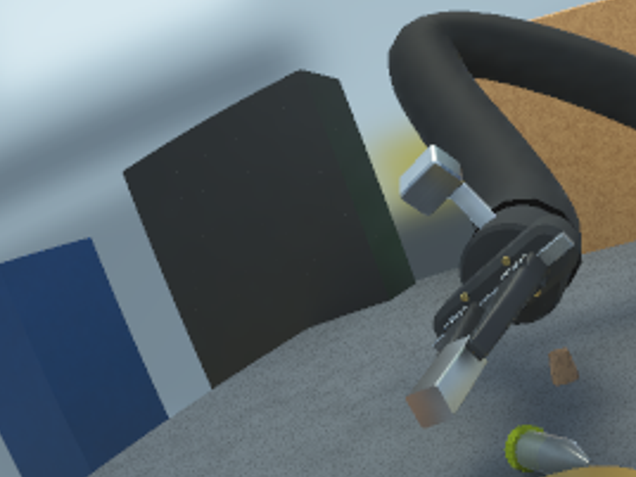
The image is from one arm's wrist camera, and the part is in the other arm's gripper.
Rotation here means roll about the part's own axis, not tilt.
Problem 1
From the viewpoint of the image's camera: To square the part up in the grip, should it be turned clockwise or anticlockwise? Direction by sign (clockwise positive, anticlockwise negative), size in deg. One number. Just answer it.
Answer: -17

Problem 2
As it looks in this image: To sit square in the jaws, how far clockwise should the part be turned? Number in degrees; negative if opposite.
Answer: -17
